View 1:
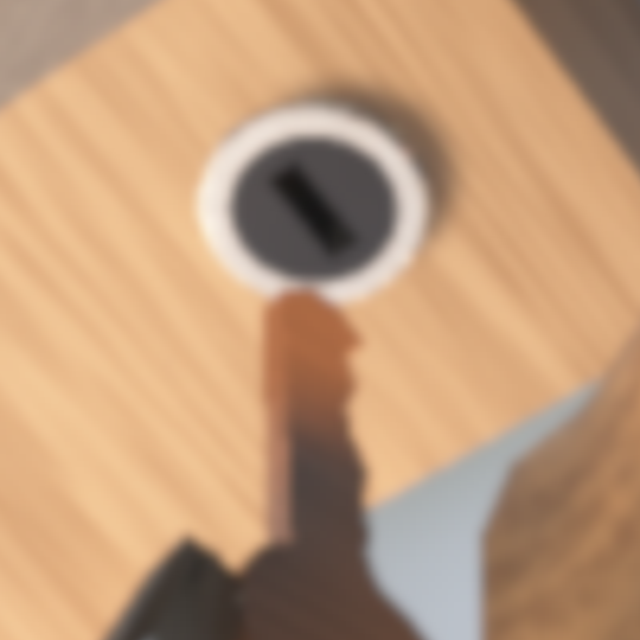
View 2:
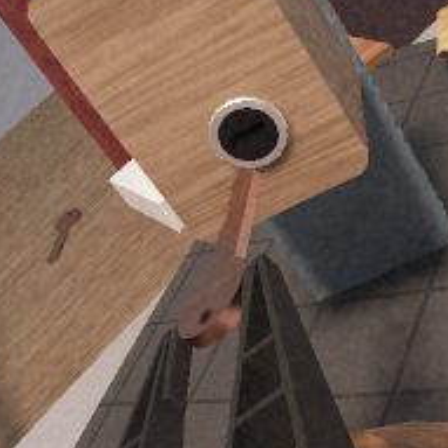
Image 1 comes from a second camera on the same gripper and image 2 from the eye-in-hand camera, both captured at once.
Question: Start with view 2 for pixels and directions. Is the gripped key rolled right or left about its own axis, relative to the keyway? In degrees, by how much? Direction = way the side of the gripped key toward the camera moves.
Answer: Left, 14 deg

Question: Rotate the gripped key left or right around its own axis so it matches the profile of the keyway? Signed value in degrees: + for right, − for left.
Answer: 14

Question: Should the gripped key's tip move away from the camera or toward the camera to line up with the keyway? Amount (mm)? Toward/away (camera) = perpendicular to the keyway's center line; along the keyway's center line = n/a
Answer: Toward, 1 mm

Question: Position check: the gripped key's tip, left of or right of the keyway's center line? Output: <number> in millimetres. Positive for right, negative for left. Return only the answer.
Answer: 1

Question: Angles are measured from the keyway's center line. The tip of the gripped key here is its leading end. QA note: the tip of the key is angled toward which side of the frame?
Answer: Right

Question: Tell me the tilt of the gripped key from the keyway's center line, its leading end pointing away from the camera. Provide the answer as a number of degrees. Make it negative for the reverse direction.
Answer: -5

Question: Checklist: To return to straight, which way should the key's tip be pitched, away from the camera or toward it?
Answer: The tip should be pitched 5° away from the camera.
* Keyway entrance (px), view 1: (313, 210)
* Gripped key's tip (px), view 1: (315, 305)
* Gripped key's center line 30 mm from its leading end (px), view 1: (327, 552)
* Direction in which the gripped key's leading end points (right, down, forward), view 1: [-0.15, -0.66, 0.73]
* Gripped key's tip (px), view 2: (246, 174)
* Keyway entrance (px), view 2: (248, 134)
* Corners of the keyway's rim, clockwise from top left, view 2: (228, 138), (261, 121), (268, 131), (235, 148)
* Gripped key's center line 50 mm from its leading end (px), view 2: (210, 332)
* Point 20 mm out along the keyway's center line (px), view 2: (242, 176)
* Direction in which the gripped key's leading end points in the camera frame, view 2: [0.04, -0.66, 0.75]
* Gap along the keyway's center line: 17 mm
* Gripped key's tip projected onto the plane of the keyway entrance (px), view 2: (251, 138)
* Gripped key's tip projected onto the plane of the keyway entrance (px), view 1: (326, 202)

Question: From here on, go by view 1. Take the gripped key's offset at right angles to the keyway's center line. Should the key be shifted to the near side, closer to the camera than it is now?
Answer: No

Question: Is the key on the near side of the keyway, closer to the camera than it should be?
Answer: Yes
